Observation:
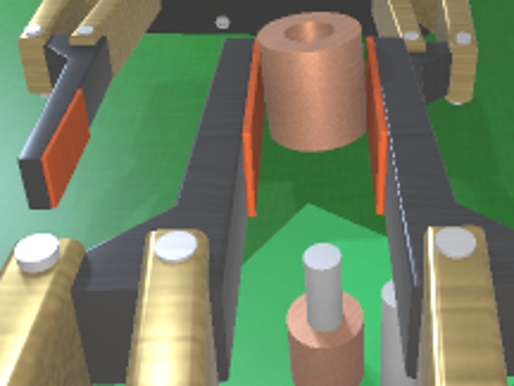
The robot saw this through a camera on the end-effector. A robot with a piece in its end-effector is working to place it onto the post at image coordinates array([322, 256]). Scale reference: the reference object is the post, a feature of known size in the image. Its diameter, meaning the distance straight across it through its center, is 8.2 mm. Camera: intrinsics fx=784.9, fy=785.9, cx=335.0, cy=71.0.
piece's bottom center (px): [319, 126]
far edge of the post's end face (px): [321, 243]
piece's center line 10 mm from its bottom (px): [313, 76]
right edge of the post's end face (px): [341, 255]
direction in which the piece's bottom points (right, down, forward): [0.08, 0.90, 0.43]
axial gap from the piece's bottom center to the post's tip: 4.15 cm
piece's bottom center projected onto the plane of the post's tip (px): [326, 293]
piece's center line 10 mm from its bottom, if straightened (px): [316, 78]
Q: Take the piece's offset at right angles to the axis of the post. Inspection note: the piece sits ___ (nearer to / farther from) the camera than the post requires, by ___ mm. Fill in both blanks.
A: Nearer to, 10.9 mm
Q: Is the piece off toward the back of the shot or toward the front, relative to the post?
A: Toward the front
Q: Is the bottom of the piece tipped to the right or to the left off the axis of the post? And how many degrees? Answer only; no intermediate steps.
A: 2.9° right
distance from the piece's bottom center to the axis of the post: 1.09 cm
